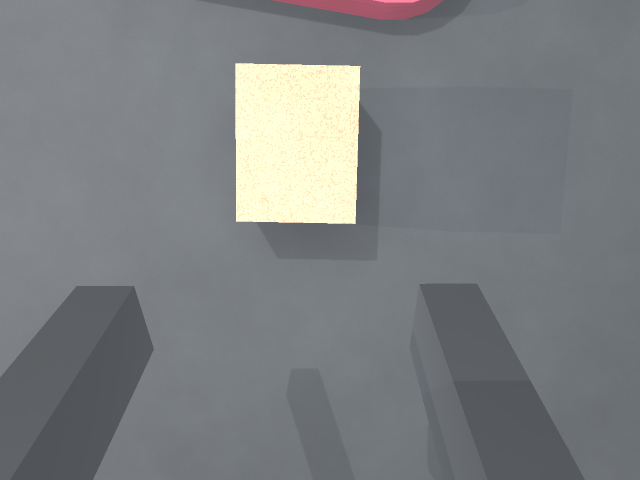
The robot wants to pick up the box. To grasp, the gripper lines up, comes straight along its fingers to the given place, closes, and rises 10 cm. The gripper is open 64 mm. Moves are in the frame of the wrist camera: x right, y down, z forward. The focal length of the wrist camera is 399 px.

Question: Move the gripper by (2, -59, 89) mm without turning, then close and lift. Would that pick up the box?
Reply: Yes.

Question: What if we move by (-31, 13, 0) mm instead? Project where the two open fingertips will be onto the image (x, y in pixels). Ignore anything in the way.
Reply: (13, 373) and (282, 372)

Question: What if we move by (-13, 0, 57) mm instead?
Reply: (176, 289) and (343, 288)
